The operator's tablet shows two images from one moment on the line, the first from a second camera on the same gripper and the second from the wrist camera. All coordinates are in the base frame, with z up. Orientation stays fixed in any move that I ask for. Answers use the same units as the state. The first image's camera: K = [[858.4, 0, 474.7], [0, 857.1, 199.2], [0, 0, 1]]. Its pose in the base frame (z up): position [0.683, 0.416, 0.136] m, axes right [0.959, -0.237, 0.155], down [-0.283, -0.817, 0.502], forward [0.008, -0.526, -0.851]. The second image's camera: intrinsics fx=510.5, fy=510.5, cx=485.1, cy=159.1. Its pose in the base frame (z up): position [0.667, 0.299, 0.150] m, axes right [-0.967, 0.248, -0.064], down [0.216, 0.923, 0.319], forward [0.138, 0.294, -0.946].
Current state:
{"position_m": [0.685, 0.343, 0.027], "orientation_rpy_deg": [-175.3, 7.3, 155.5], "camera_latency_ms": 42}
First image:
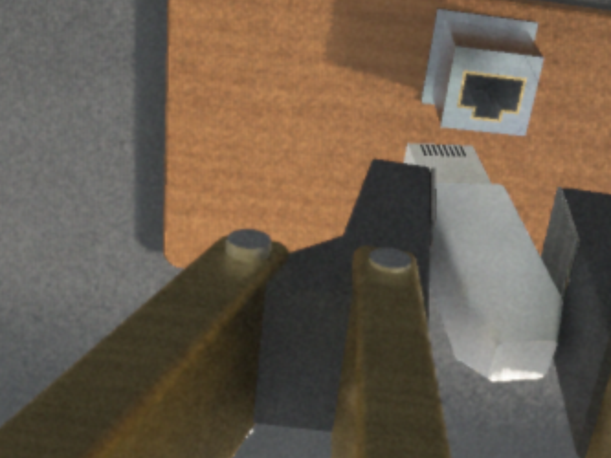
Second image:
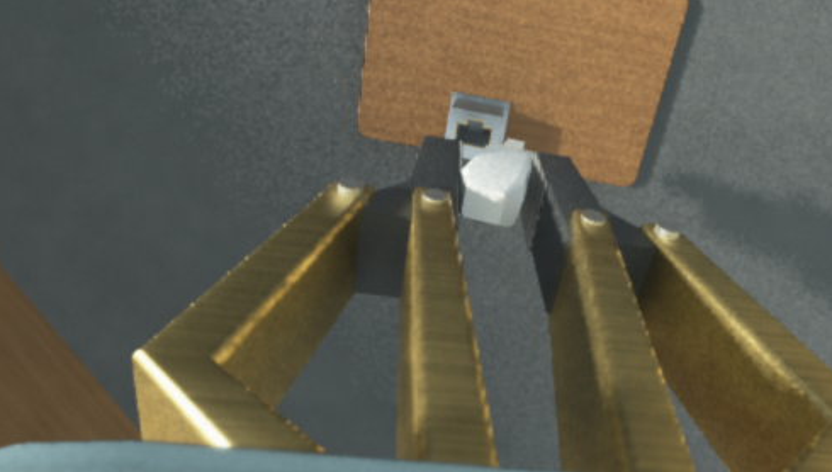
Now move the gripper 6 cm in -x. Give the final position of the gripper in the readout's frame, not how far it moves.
[0.625, 0.343, 0.027]

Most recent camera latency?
42 ms
